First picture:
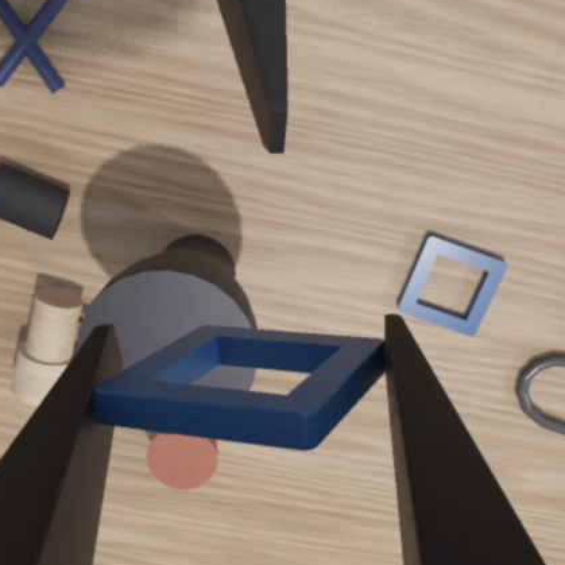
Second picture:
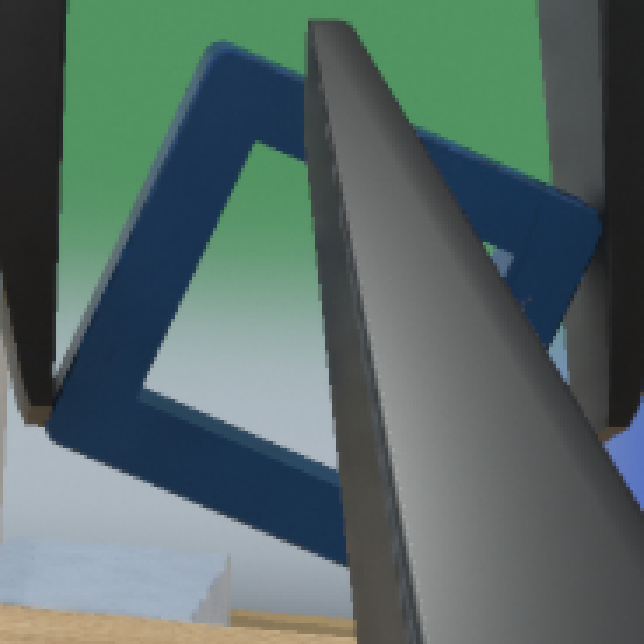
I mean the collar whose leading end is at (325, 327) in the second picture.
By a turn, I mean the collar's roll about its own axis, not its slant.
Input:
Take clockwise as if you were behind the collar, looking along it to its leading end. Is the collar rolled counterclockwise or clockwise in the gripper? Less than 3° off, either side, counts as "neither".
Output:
counterclockwise
